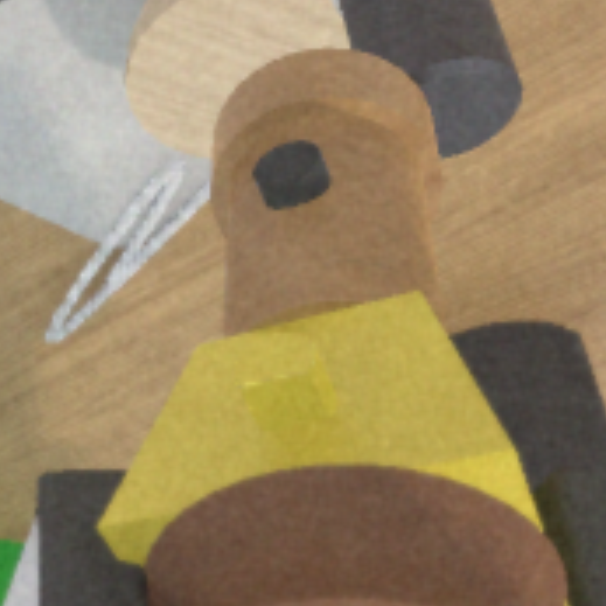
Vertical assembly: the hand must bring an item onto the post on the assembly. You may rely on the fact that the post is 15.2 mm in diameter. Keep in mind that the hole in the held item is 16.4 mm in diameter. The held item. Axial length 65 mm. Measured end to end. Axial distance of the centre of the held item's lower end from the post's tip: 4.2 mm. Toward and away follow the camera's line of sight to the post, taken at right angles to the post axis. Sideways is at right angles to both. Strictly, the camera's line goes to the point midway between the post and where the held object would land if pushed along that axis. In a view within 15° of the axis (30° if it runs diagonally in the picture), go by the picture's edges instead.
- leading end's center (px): (321, 141)
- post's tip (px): (449, 118)
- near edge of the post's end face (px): (440, 78)
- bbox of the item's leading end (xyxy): [213, 46, 432, 225]
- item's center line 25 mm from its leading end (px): (330, 305)
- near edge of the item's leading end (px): (295, 50)
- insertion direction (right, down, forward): [-0.04, -0.84, 0.54]
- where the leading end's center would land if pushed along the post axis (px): (313, 109)
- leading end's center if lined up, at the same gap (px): (458, 149)
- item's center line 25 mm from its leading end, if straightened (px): (370, 351)
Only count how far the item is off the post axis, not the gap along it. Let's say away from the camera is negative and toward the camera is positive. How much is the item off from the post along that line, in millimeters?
+7.7 mm
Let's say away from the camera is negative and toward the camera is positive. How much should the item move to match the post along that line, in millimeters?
-7.7 mm
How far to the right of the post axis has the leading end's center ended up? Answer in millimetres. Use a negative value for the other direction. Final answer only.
-12.5
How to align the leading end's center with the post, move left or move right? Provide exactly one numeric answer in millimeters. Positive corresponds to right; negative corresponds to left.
12.5
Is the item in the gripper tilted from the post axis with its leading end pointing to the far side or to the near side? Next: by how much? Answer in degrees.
17 degrees to the far side
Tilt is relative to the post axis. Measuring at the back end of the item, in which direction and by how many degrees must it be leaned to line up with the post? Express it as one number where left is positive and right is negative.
-4°
